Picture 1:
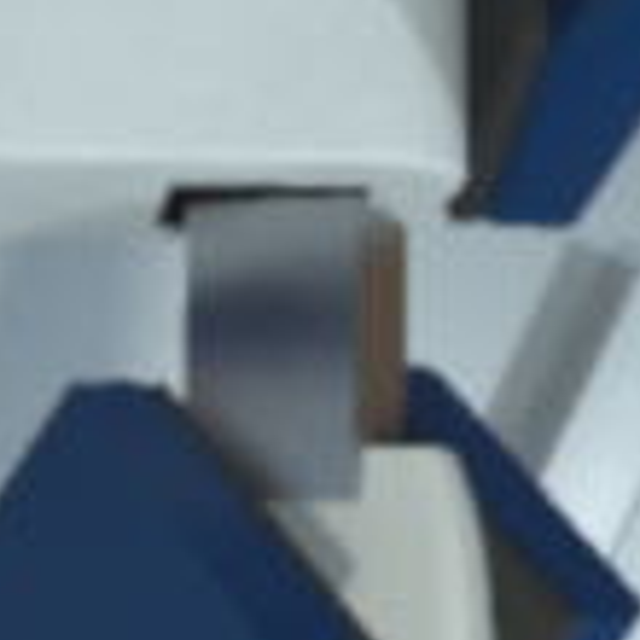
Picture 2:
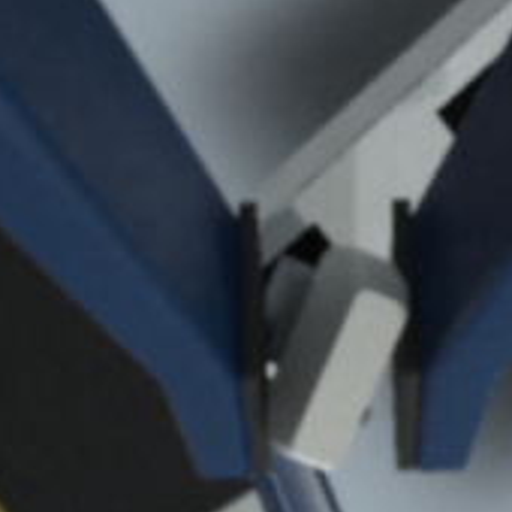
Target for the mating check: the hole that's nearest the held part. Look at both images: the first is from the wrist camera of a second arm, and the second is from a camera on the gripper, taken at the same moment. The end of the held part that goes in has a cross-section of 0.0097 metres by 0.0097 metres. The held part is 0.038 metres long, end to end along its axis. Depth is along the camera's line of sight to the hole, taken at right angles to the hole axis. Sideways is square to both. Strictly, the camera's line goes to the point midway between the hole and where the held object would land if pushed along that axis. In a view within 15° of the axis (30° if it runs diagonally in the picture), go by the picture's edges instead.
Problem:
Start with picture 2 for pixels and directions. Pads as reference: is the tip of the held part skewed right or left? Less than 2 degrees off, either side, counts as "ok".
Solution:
Left

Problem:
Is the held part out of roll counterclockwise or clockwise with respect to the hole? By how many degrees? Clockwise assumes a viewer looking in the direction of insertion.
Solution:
Counterclockwise, 25 degrees

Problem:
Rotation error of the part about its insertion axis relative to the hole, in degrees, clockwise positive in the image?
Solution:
-25

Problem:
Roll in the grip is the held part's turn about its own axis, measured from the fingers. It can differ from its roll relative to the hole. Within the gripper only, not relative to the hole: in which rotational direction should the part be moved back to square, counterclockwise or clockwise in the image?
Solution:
Counterclockwise

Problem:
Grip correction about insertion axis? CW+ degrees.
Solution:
-26°

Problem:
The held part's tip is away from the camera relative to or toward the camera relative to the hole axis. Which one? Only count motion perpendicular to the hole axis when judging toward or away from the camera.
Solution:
Away

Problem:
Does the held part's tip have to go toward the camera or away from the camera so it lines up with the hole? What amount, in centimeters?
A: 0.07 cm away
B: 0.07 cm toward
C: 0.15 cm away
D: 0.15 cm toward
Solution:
D

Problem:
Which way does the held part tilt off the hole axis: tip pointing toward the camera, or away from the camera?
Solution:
Away

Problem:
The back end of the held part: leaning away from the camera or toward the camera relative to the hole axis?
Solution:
Toward

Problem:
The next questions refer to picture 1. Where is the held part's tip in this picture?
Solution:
[299, 212]

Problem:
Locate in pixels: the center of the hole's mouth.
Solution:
[260, 207]

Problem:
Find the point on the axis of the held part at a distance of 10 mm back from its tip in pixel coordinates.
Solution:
[295, 390]

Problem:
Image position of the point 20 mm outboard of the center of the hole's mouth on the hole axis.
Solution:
[260, 560]

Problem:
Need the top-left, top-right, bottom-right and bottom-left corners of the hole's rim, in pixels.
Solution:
[169, 183], [374, 185], [344, 229], [153, 226]

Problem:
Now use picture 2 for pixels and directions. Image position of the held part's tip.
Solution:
[302, 308]

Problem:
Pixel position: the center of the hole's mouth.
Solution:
[309, 288]

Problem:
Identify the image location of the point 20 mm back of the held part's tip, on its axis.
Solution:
[325, 342]

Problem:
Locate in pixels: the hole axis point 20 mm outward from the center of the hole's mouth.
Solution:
[336, 331]

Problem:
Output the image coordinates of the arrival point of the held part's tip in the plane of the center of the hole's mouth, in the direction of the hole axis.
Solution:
[302, 307]

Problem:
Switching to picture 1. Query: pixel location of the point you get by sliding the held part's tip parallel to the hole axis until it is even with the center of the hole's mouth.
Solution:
[299, 203]
